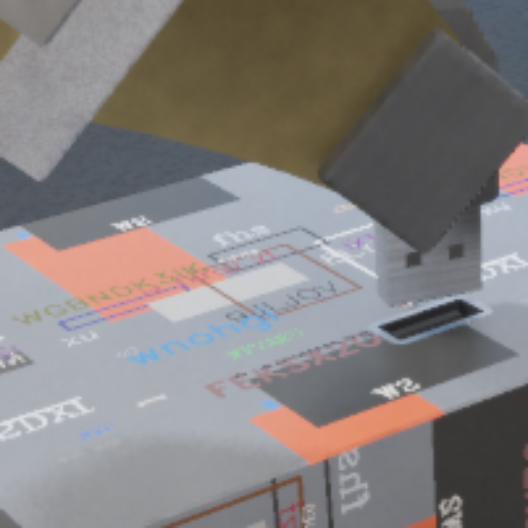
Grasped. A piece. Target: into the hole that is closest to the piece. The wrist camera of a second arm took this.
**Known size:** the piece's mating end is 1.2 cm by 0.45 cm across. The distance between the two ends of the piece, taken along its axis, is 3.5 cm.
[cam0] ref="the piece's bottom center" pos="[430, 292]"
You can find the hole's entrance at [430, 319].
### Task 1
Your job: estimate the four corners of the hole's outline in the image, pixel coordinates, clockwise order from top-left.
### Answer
[376, 326], [460, 298], [484, 311], [400, 341]
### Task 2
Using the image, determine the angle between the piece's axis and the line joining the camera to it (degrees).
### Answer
65
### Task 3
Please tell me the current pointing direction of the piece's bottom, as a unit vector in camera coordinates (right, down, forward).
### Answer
[0.02, 0.85, 0.53]
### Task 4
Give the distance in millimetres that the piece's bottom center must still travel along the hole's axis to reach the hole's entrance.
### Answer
2.7 mm
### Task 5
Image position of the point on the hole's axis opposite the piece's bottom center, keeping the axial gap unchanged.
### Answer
[430, 298]
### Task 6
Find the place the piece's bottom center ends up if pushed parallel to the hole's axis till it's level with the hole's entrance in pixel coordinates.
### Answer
[430, 313]
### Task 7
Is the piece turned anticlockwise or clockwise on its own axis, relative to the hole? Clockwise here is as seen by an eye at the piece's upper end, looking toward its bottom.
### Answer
Clockwise
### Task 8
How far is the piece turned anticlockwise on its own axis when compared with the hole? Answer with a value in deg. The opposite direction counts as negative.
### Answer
-16
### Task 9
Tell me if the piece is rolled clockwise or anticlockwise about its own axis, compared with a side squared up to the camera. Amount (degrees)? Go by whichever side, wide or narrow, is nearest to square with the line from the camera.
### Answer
19 degrees anticlockwise
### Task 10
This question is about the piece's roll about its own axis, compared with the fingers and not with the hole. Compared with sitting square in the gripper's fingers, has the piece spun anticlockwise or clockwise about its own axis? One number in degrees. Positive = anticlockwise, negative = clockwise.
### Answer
3
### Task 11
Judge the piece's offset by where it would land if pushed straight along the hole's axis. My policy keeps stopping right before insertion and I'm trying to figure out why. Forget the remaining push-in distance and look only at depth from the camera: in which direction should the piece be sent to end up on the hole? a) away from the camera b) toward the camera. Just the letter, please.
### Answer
b
